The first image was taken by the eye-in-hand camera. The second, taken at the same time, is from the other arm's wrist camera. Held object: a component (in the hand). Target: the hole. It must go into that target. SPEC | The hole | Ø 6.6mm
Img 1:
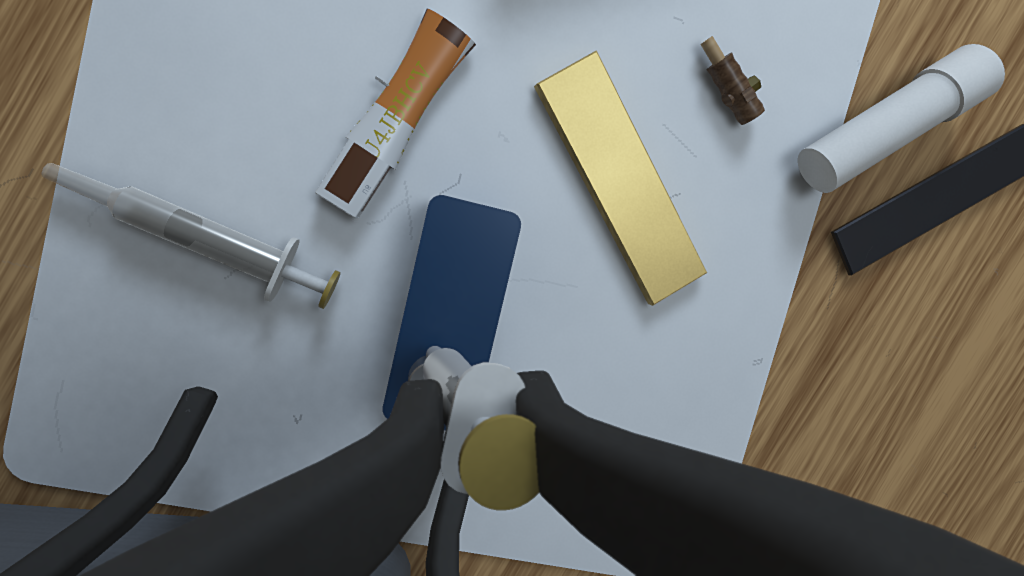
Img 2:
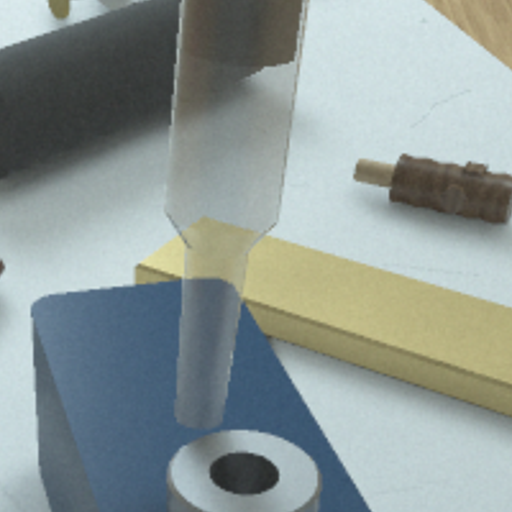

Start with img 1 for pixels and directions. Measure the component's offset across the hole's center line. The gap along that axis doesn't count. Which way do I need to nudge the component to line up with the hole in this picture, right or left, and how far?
Left, 1 mm
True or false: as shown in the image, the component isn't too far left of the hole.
True
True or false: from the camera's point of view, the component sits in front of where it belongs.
True
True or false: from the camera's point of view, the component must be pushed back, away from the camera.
True
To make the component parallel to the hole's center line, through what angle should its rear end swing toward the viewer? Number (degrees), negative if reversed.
-3
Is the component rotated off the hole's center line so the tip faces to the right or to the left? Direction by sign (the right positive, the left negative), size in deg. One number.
-6
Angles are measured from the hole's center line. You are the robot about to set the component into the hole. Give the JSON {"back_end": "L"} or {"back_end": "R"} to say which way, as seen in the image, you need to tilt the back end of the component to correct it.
{"back_end": "L"}
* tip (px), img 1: x=434, y=354
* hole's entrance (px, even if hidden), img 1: x=434, y=387
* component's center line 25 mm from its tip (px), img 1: x=447, y=373
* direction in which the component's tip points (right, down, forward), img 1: [-0.25, -0.05, 0.97]
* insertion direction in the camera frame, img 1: [-0.15, -0.11, 0.98]
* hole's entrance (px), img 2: x=244, y=473
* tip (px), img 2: x=198, y=417
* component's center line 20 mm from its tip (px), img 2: x=220, y=222
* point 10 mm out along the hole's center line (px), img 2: x=251, y=383
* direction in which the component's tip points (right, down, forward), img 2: [-0.06, 0.83, 0.56]
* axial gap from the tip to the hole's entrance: 0 mm
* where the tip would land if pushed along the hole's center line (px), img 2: x=198, y=420
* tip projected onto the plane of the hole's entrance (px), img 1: x=434, y=354
